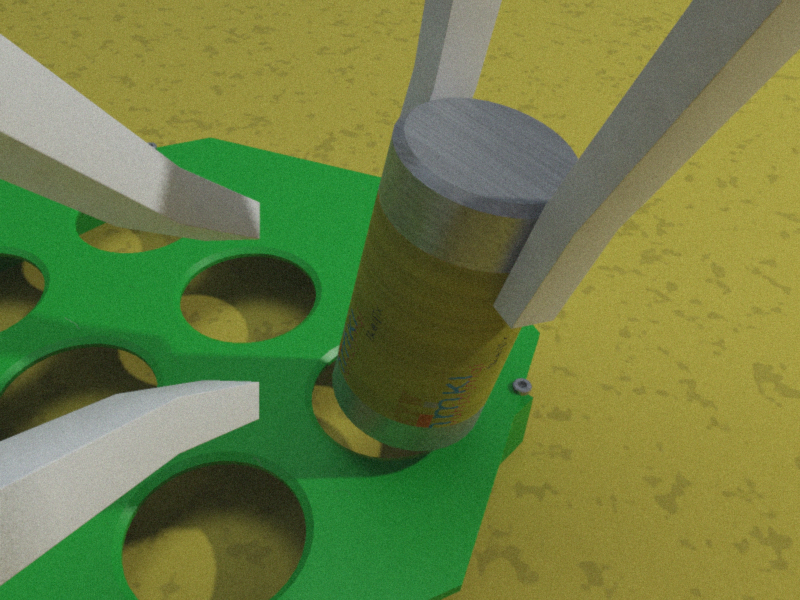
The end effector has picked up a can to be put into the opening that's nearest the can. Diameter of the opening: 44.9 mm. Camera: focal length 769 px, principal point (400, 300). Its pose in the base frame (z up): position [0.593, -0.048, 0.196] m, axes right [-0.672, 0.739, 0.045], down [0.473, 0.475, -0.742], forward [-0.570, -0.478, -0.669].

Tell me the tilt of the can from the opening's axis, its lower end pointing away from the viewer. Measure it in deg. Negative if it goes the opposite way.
1
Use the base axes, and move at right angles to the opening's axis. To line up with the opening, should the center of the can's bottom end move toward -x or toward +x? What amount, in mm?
3.3 mm -x
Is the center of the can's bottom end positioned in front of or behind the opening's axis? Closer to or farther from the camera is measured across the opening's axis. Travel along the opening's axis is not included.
In front
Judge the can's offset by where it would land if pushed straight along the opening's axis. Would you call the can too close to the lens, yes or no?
Yes
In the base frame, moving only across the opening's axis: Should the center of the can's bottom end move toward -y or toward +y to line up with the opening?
-y
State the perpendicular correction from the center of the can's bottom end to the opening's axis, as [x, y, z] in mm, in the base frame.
[-3.3, -9.4, 0.0]
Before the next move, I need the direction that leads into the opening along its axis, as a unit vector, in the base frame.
[0.00, 0.00, -1.00]
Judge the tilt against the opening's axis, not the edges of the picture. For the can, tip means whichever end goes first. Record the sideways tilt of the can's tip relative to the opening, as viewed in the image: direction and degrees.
Left, 10°
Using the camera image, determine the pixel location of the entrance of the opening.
(388, 392)
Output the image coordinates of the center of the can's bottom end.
(406, 391)
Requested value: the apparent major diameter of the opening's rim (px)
152
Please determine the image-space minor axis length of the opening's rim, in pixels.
115
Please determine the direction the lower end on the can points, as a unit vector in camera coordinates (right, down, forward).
[-0.22, 0.71, 0.67]
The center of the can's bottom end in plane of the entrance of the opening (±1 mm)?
No
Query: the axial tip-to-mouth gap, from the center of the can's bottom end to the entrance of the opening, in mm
10.6
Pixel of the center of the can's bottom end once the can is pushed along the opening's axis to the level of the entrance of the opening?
(404, 416)
